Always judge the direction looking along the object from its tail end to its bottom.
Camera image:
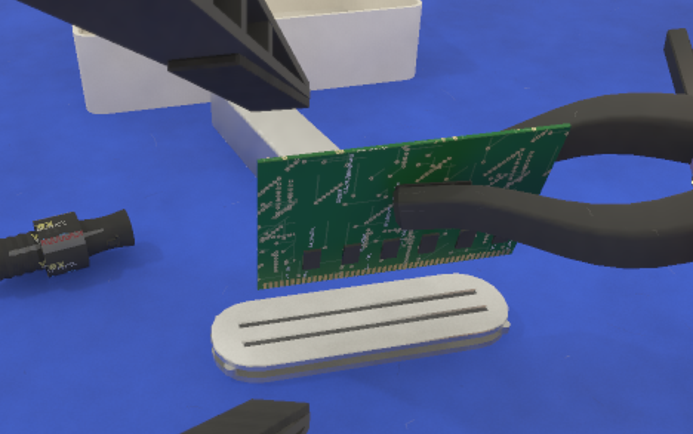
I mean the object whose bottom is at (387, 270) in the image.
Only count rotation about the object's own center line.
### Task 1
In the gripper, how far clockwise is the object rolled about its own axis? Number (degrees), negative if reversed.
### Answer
-19
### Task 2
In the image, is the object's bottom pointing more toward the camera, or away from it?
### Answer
Away
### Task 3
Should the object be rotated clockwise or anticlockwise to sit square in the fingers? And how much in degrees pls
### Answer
Clockwise, 19 degrees
